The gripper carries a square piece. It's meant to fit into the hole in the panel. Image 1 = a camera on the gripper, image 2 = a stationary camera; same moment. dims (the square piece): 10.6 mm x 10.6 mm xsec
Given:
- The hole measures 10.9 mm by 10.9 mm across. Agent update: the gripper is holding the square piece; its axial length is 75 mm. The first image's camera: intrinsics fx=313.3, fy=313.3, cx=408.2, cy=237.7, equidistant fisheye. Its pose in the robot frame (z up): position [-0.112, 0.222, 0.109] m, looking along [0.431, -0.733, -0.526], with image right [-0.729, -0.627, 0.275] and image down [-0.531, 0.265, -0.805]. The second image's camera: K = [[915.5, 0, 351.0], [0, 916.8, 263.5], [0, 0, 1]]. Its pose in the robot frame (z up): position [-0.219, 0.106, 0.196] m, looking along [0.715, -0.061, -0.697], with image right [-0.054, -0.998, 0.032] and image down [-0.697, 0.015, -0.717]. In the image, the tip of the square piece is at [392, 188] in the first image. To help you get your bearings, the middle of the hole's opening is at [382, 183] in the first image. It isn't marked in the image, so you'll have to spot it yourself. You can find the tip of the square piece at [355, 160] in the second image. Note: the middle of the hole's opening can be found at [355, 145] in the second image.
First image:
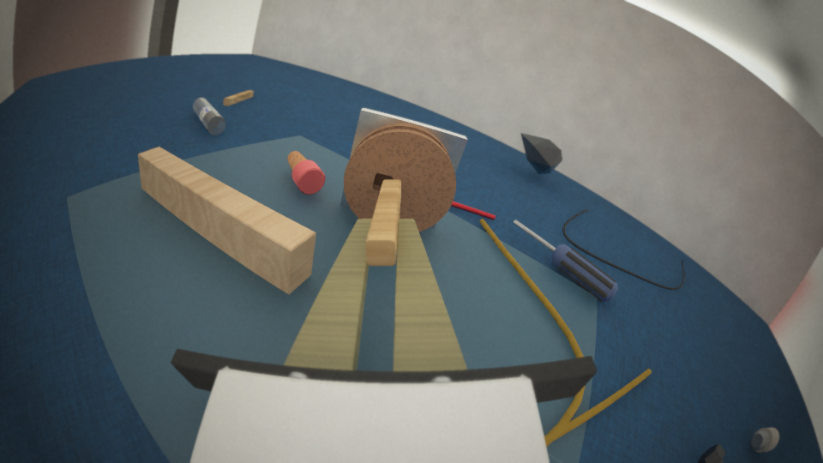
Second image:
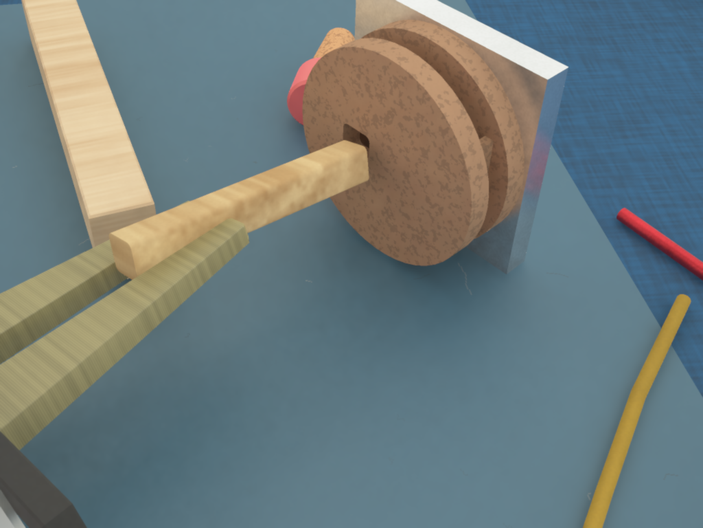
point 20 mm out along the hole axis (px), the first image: [380, 197]
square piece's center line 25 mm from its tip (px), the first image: [389, 203]
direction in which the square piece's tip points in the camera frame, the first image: [0.01, -0.45, 0.89]
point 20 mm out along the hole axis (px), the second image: [304, 173]
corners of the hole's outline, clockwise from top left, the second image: [343, 121], [369, 138], [368, 168], [342, 151]
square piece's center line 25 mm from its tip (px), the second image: [287, 189]
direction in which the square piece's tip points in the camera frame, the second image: [0.74, -0.37, 0.56]
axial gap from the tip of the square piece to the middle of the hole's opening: 6 mm
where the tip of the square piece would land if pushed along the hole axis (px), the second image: [369, 152]
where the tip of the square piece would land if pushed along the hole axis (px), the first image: [392, 184]

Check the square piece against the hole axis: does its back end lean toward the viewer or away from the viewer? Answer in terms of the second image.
toward

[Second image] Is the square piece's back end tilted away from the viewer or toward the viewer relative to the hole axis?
toward

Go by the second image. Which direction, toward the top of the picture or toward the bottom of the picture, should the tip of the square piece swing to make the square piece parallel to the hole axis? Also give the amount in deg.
6° up

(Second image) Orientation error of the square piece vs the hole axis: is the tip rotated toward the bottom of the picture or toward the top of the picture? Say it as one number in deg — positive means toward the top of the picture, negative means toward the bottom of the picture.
-6

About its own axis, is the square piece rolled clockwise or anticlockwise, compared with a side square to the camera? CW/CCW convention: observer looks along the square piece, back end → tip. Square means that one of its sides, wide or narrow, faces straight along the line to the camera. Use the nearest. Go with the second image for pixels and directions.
clockwise

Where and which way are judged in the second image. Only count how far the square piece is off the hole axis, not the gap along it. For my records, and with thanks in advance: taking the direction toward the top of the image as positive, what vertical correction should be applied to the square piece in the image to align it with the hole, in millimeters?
+4 mm

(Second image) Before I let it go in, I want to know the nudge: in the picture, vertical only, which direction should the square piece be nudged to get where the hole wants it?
Up

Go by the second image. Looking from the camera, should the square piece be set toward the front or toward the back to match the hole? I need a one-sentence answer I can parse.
It should be set toward the back.

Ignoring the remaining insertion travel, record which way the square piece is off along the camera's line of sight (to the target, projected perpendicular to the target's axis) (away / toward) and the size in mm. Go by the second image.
Toward, 4 mm

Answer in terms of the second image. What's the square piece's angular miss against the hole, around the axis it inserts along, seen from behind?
16 degrees counterclockwise

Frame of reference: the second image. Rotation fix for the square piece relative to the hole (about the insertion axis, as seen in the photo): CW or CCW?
CW

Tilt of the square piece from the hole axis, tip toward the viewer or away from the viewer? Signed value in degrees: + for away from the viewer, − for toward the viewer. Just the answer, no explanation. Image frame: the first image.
6

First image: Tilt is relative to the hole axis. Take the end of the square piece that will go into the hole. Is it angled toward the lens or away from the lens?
Away from the lens
